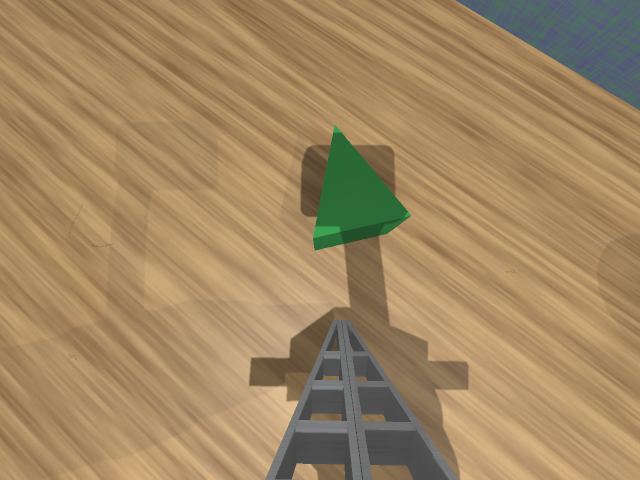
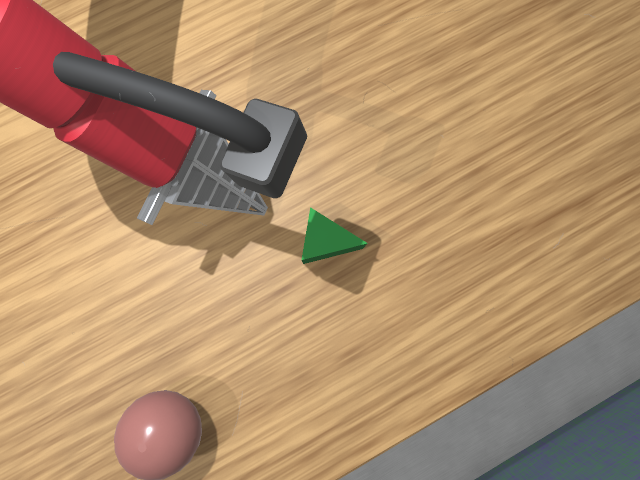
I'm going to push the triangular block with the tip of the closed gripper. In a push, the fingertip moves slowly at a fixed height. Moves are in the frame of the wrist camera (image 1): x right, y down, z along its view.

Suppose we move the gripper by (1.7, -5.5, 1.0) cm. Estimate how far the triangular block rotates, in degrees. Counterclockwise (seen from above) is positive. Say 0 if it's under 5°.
35

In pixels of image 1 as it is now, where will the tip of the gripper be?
(373, 204)

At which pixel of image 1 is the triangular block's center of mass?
(347, 204)

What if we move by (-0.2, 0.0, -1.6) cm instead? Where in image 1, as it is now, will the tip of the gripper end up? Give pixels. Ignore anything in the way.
(339, 339)
